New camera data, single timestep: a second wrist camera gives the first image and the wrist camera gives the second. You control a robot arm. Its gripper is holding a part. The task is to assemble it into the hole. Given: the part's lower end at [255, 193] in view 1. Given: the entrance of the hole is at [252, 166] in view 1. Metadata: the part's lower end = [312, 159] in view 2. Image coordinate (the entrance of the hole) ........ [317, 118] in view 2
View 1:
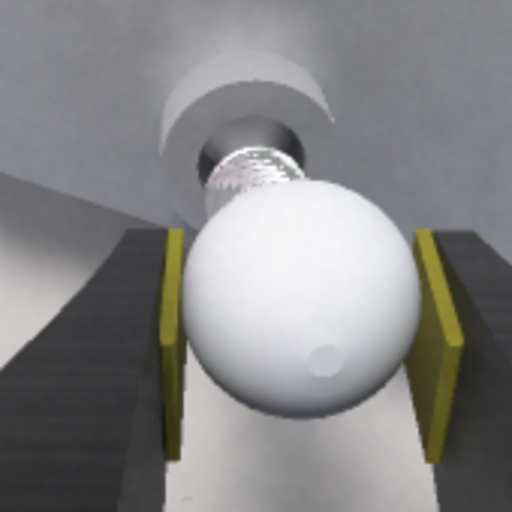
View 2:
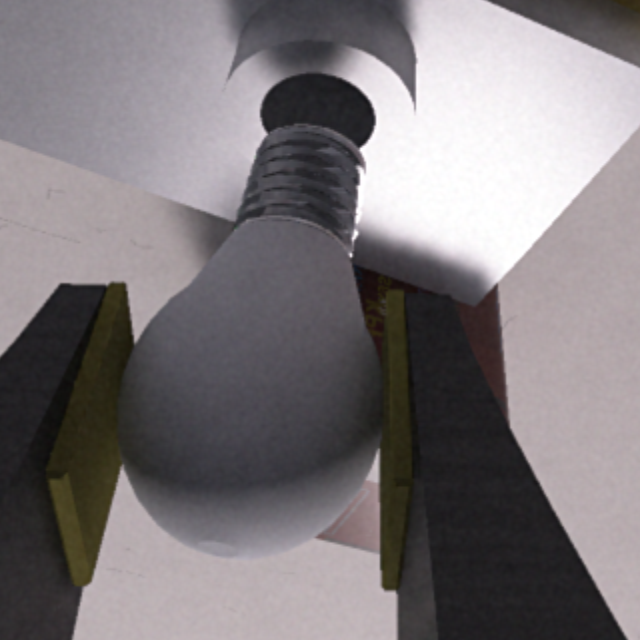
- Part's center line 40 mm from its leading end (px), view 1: [320, 349]
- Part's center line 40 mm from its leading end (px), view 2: [224, 521]
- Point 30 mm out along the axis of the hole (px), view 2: [285, 319]
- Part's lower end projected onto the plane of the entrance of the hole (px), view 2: [319, 117]
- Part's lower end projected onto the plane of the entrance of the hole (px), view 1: [250, 167]
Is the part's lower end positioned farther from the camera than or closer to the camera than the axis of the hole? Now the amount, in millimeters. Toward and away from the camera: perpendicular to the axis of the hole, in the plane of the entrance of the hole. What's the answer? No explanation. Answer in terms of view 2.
0 mm
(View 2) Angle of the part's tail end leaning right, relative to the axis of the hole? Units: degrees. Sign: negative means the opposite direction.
-4
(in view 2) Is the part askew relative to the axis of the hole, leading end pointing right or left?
Right
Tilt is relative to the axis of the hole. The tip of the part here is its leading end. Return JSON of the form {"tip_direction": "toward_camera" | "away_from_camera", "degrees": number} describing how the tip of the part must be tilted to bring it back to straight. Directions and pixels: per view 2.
{"tip_direction": "away_from_camera", "degrees": 6}
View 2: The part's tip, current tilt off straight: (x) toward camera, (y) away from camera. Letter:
x
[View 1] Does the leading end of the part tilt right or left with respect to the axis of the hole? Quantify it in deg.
Left, 5°
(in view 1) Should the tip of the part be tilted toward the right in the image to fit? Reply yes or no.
yes
